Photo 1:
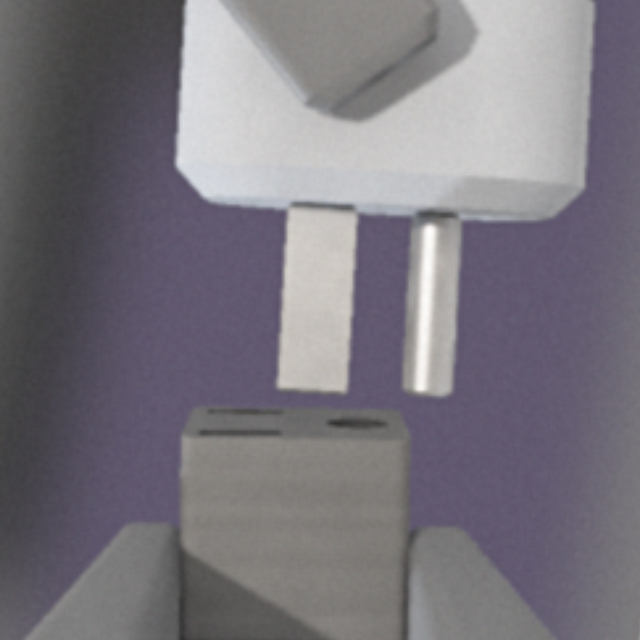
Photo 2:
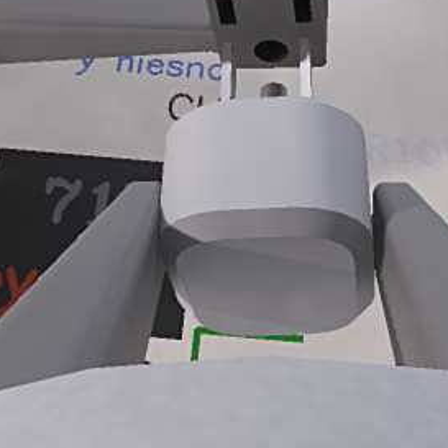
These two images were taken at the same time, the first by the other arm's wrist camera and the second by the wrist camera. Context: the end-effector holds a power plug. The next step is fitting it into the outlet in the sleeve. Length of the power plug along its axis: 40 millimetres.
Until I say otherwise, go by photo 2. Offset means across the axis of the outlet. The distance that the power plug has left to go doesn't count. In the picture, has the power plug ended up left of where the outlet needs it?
No
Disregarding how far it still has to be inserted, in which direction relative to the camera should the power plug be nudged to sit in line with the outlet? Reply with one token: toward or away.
toward
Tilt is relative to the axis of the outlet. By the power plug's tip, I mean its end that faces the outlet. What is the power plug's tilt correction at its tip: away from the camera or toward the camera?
The tip needs 2° away from the camera.
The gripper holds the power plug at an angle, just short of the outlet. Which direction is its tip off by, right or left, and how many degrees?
Left, 4 degrees
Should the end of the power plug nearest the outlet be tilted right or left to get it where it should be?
right
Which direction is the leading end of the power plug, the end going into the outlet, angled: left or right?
left
